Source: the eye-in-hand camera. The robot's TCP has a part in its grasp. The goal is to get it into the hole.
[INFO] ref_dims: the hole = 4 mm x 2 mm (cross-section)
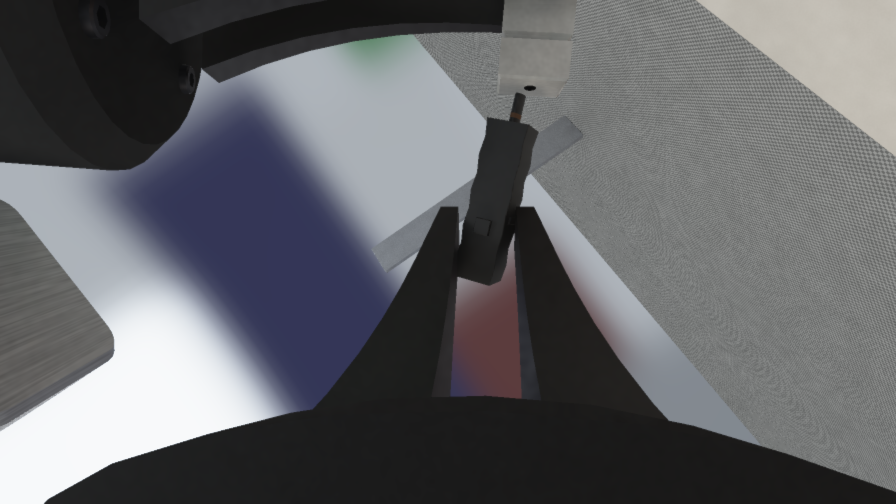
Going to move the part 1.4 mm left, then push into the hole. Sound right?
Not yet. That move goes the wrong way. Swing the part's tail end 8° right and 3° toward the camera, pivoting on its tip. Twist it 16° clockwise, as seen from its tail end. Move the part 1.4 mm right. Then slide it straight in.
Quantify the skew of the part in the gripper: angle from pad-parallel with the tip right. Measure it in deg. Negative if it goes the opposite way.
13
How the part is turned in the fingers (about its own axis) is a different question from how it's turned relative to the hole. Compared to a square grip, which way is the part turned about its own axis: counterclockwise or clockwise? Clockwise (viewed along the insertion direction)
counterclockwise
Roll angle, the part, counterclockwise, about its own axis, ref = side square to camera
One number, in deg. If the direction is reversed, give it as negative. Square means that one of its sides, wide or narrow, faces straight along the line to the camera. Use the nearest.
15
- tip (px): [520, 94]
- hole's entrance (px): [529, 88]
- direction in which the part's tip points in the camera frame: [0.21, -0.96, -0.15]
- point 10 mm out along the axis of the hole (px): [524, 149]
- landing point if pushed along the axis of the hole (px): [521, 87]
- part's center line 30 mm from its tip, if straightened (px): [504, 273]
